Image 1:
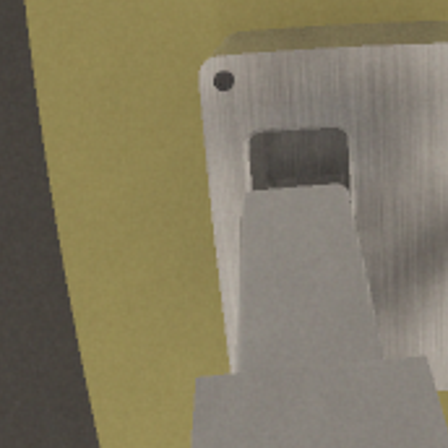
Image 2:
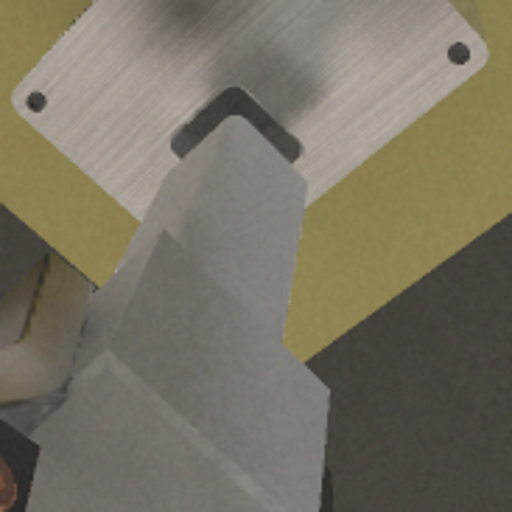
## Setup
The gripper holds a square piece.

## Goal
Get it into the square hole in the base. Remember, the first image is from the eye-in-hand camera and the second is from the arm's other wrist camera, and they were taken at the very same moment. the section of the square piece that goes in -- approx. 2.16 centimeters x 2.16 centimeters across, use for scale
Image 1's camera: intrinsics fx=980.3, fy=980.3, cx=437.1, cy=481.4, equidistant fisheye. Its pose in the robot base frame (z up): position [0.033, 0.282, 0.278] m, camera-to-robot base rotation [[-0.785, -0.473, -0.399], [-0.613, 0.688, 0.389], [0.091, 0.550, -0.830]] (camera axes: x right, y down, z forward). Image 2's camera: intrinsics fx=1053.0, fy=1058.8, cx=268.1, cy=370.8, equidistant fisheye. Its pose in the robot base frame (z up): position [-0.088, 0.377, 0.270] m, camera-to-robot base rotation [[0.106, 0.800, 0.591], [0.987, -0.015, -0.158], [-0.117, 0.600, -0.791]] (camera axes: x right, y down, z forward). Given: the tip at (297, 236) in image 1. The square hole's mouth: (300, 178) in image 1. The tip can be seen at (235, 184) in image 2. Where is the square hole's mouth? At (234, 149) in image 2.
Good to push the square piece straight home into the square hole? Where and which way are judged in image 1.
No. Swing the square piece's back end 5 degrees left and 5 degrees towards the camera, pivoting on its tip. Shift the square piece 1.1 mm left and 5.4 mm towards the camera. Then push it straight in.
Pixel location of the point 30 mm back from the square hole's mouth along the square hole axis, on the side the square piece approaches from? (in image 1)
(294, 219)
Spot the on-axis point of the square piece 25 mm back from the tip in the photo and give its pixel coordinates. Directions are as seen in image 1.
(302, 293)
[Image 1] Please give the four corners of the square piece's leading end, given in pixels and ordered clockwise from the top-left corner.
(239, 192), (348, 182), (353, 278), (249, 288)
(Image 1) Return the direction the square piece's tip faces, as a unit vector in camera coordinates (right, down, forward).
[-0.16, -0.62, 0.76]
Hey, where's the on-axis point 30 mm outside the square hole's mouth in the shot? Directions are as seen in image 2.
(211, 216)
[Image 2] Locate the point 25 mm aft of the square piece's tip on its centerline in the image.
(218, 234)
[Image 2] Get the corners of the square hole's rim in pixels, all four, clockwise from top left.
(163, 146), (233, 82), (306, 153), (235, 213)
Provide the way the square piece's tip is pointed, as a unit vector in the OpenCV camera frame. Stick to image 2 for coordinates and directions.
[0.09, -0.50, 0.86]
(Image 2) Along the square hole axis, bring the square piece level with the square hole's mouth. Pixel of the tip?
(252, 134)
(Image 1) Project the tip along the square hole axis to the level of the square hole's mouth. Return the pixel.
(301, 201)
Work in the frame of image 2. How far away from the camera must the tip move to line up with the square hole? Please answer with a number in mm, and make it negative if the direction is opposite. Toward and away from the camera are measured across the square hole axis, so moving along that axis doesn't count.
4.9
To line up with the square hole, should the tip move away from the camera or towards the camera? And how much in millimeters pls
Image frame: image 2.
4.9 mm away
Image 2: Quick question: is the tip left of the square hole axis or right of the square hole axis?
right
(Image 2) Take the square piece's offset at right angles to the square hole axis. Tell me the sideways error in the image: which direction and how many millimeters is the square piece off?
Right, 2.5 mm
